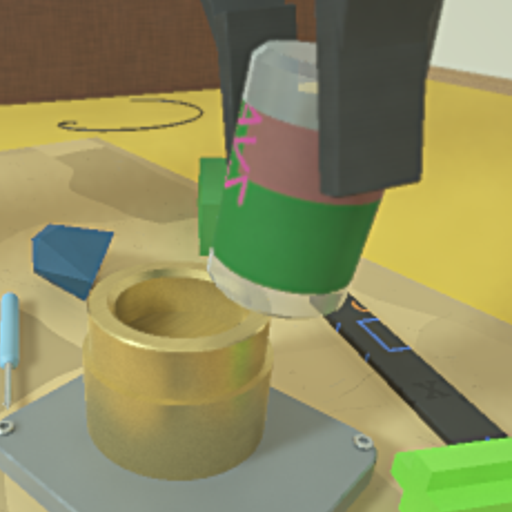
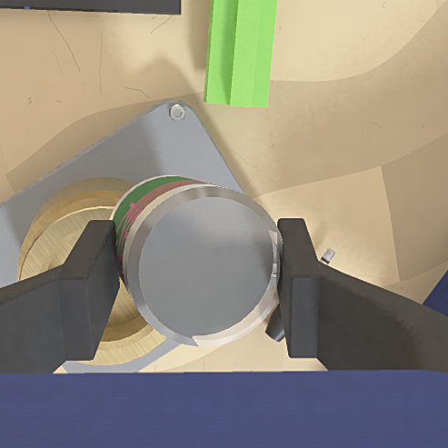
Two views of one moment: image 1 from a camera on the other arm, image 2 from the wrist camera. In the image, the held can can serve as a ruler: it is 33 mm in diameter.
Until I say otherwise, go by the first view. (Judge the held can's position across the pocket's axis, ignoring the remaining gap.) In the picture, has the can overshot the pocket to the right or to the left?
It has overshot to the right.
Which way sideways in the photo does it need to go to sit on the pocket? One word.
left
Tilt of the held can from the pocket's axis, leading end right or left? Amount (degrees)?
left, 8°
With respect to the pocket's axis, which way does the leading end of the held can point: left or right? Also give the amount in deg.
left, 8°
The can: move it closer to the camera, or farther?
Farther
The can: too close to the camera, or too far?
Too close
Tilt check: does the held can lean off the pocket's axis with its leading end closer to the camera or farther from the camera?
farther
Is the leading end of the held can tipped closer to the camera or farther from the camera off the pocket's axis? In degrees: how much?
farther, 2°
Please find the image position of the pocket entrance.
[179, 299]
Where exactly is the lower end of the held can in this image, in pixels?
[273, 285]
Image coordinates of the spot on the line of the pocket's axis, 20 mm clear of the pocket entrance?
[181, 229]
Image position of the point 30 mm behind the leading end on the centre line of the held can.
[308, 164]
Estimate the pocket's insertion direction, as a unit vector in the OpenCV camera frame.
[-0.01, 0.87, 0.50]
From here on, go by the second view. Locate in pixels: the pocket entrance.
[105, 288]
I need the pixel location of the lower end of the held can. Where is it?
[167, 235]
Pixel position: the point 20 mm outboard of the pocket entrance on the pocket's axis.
[105, 313]
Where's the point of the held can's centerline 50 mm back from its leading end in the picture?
[209, 268]
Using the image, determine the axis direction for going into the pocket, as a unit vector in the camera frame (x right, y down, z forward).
[-0.17, -0.26, 0.95]
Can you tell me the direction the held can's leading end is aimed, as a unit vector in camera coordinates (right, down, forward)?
[-0.25, -0.15, 0.96]
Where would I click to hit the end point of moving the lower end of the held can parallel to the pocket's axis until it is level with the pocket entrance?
[164, 226]
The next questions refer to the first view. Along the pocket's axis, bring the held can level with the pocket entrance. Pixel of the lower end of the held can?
[268, 323]
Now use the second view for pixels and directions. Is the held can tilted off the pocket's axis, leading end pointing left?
yes
